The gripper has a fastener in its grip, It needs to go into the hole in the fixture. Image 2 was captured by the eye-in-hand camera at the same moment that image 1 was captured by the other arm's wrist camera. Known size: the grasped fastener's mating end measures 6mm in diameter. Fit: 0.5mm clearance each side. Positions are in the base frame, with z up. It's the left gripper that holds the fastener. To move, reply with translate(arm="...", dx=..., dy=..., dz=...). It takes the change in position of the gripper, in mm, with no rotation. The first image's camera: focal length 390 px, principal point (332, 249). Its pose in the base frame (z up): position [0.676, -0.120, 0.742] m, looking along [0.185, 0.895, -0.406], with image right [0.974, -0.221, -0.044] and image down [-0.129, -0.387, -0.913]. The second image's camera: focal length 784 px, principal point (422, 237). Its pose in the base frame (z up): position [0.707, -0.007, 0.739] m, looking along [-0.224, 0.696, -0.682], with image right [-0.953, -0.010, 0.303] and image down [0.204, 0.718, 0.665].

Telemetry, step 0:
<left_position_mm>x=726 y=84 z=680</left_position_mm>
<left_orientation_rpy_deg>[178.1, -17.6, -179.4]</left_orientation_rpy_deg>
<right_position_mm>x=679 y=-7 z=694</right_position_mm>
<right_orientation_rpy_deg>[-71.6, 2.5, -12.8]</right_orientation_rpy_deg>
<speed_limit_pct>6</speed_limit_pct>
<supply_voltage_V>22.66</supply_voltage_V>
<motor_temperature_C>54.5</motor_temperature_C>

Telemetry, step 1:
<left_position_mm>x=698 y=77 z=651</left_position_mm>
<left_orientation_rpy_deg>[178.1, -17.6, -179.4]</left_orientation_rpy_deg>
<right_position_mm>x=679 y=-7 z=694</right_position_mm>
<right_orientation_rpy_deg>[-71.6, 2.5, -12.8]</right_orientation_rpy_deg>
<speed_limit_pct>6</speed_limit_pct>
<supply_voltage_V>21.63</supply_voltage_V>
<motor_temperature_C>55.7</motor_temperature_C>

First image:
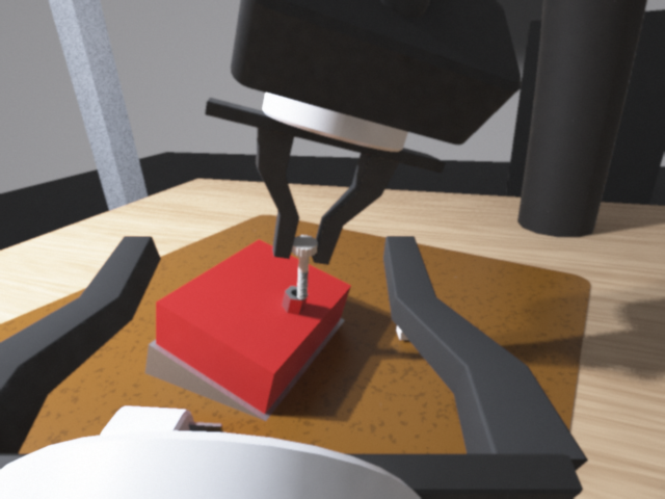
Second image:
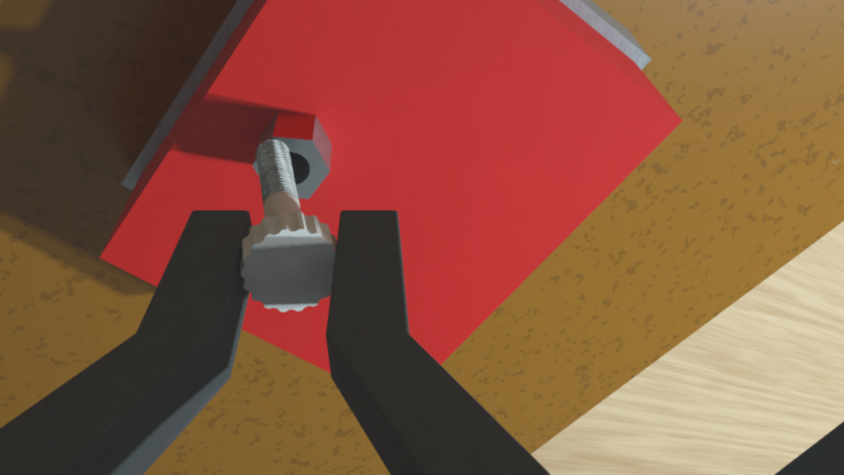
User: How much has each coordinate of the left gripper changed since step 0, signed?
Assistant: x=-28 y=-7 z=-29
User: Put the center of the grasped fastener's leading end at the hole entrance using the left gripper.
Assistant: translate(arm="left", dx=-3, dy=4, dz=1)
